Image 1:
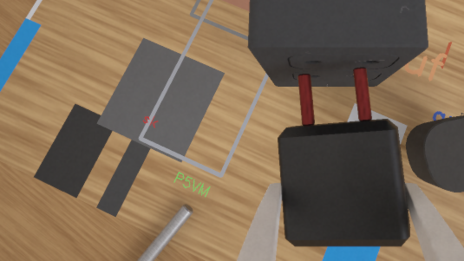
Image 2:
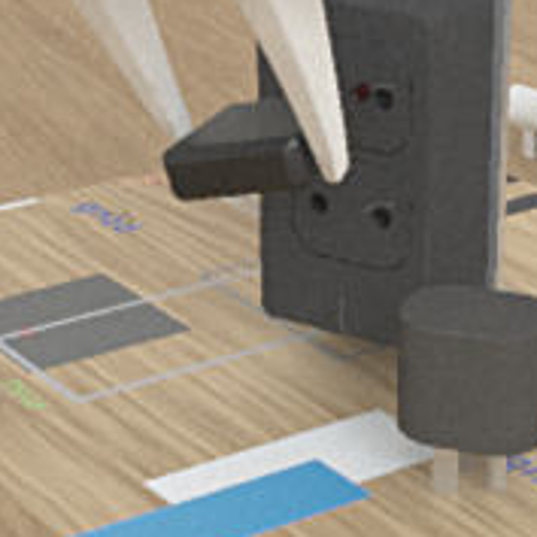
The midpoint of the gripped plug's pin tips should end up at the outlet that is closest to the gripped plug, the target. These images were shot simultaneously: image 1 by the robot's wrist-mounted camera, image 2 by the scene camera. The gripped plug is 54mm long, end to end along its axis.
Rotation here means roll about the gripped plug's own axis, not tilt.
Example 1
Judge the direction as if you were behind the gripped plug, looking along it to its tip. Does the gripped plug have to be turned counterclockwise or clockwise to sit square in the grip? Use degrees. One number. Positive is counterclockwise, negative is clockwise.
-15

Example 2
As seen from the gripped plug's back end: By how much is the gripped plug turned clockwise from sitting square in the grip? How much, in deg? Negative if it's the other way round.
-15

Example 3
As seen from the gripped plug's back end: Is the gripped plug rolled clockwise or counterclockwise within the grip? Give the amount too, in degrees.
15 degrees counterclockwise

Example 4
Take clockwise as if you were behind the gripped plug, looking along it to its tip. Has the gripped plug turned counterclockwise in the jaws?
Yes
